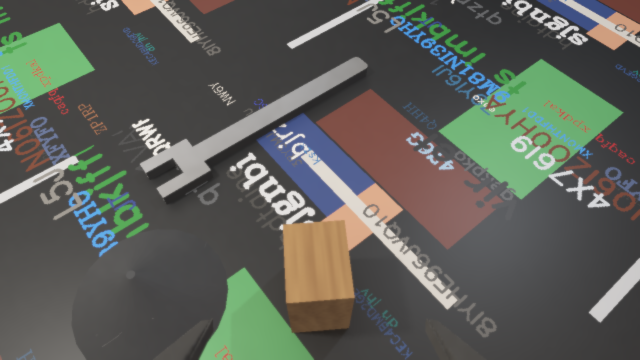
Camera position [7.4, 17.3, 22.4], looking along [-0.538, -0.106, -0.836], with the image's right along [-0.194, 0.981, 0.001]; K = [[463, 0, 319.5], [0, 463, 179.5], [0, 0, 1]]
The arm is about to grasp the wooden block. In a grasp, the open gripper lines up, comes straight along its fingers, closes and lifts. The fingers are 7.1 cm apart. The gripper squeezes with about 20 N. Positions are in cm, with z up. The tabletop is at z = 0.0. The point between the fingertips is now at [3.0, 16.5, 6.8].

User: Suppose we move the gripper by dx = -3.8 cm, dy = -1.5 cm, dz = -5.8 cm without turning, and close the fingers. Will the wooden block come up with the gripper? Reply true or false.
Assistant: true

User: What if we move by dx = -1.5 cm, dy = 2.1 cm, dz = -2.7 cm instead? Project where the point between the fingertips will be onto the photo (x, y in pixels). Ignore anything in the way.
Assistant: [380, 317]

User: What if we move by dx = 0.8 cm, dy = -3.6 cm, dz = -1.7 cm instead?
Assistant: [219, 340]

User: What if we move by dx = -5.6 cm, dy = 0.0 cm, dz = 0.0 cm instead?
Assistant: [346, 186]

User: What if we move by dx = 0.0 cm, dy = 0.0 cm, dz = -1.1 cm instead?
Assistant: [319, 333]

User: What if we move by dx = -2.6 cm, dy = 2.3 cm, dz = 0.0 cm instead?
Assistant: [395, 265]

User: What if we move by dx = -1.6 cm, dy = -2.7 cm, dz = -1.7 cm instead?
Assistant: [260, 283]

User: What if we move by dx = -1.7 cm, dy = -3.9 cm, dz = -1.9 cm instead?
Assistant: [230, 277]
